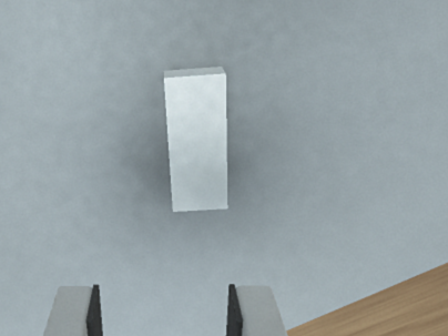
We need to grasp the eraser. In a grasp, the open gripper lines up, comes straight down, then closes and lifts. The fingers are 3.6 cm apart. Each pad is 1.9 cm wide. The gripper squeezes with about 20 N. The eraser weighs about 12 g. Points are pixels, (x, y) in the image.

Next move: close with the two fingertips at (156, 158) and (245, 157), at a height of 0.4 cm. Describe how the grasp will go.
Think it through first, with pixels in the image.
Way in: clear.
The fingers overlap it by 0.8 cm from their tips.
Width at the pads: 2.2 cm
Once gripped, the pads press on it head-on.
Weight: about 12 g
Center of mass: (196, 141), 0.8 cm horizontally from the middle of where it's gripped
The pads can hold that.
Answer: It's held firmly, and lifts cleanly.
